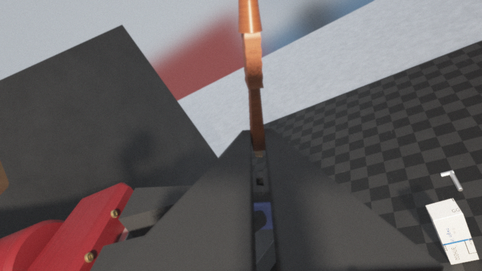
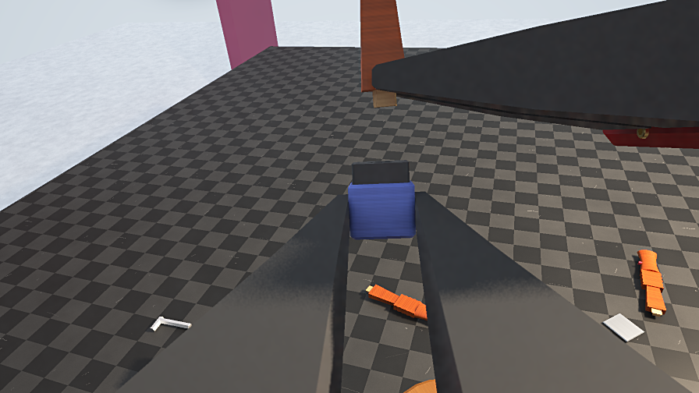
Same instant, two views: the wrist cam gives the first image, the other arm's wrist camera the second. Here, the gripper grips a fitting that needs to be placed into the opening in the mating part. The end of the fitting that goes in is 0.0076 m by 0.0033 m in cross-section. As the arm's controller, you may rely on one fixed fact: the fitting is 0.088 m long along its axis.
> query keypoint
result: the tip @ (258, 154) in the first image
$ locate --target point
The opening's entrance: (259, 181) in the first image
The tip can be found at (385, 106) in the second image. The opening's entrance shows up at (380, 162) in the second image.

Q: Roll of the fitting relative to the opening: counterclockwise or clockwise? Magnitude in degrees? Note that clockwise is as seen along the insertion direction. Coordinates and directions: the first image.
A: counterclockwise, 6°
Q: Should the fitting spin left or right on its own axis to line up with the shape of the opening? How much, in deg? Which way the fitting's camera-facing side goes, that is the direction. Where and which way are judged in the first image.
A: left, 6°
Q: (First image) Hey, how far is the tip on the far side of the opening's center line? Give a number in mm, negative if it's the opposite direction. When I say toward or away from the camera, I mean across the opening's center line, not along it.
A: -2.5
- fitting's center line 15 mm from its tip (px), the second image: (382, 58)
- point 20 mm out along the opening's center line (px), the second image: (377, 99)
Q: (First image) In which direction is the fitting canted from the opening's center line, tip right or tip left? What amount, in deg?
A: 0°
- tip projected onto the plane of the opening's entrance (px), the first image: (260, 184)
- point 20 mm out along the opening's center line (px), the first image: (257, 147)
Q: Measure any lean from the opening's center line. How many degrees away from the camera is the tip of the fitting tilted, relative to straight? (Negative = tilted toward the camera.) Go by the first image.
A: -3°
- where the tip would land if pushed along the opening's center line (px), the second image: (387, 161)
